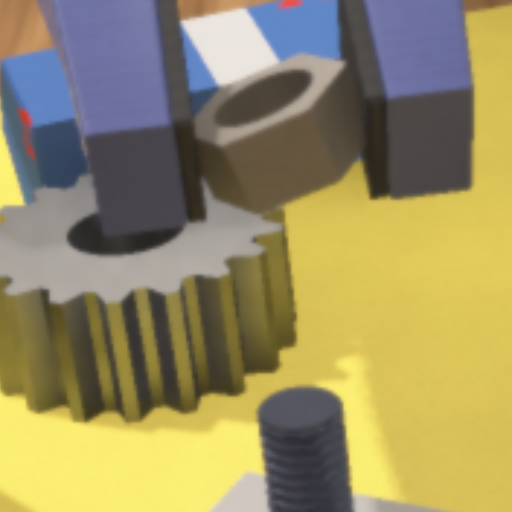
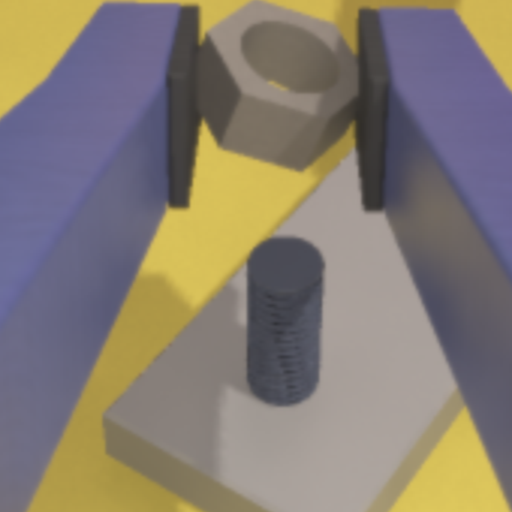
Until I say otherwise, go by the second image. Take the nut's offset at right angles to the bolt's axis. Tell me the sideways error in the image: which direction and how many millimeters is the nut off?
Left, 2.1 mm

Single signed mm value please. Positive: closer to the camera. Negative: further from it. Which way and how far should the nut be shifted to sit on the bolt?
-2.3

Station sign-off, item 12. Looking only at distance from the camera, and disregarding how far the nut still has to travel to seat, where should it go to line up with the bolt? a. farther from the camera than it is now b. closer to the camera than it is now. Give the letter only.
a

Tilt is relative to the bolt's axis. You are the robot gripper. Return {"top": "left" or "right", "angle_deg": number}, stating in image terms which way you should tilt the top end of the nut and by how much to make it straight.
{"top": "left", "angle_deg": 18.0}
